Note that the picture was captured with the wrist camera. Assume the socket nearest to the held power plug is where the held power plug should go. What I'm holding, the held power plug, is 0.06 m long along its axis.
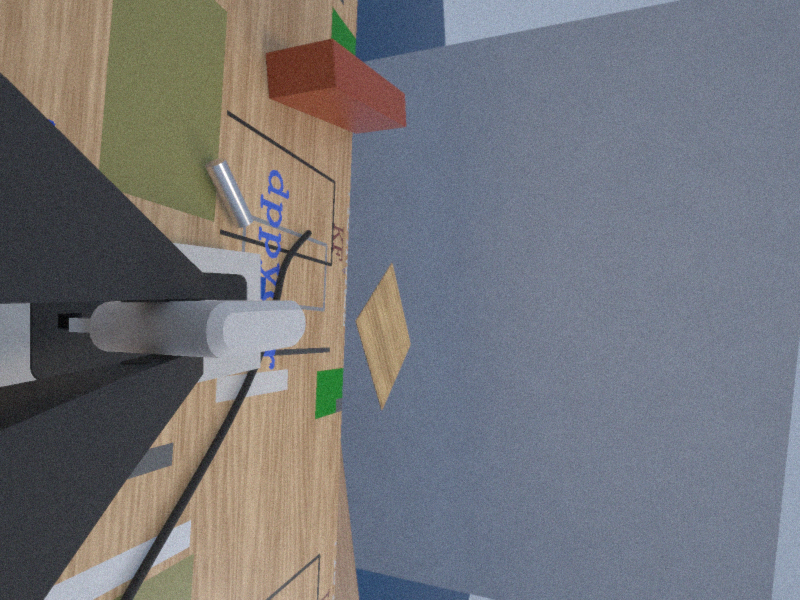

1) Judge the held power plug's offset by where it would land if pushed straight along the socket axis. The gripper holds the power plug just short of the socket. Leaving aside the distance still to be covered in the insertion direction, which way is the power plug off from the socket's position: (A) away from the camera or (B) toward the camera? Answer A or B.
B
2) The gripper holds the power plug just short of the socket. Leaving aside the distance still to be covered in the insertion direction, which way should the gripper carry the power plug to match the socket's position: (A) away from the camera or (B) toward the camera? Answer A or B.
A
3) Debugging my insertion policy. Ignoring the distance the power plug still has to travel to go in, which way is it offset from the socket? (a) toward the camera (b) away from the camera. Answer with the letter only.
a
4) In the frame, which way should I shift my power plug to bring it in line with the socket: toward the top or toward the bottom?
top
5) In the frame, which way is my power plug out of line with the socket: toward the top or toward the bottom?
bottom
